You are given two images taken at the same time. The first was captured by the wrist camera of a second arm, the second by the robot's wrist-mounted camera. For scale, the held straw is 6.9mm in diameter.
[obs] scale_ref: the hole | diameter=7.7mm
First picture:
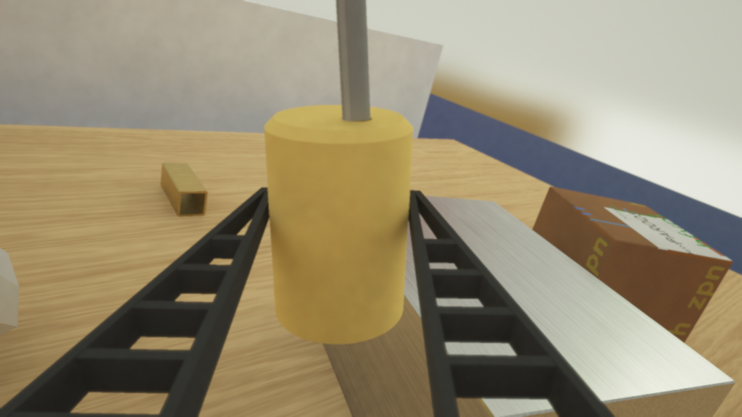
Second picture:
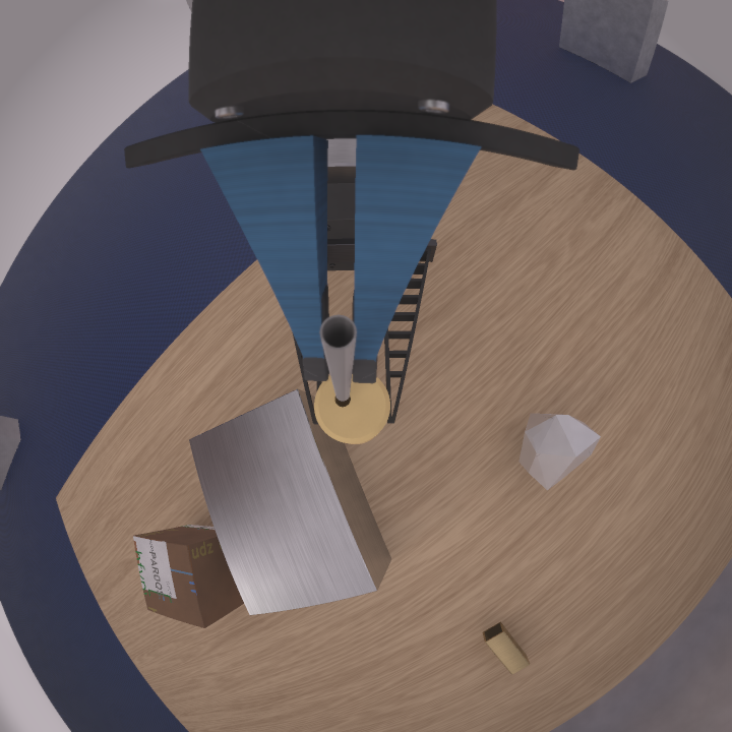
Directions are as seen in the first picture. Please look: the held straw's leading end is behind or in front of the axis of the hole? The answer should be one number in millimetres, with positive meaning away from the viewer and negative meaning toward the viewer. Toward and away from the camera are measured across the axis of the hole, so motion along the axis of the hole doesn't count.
-2.4
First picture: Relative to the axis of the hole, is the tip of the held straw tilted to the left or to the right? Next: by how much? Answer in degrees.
Right, 3°
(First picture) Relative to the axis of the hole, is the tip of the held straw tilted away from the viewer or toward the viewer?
Toward
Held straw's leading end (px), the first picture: [356, 118]
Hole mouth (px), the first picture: [356, 118]
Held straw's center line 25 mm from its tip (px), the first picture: [351, 7]
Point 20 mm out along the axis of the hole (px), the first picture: [357, 32]
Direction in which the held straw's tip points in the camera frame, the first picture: [0.04, 0.94, 0.33]
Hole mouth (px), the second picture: [342, 399]
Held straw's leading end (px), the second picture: [342, 394]
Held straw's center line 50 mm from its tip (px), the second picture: [341, 376]
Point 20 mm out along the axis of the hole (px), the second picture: [339, 392]
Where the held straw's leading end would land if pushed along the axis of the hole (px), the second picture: [342, 394]
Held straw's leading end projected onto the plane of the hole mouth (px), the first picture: [356, 120]
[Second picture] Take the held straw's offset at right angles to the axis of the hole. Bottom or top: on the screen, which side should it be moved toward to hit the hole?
bottom
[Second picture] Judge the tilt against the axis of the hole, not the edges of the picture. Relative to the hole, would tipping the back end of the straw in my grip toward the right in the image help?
No
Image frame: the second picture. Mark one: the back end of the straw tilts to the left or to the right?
right
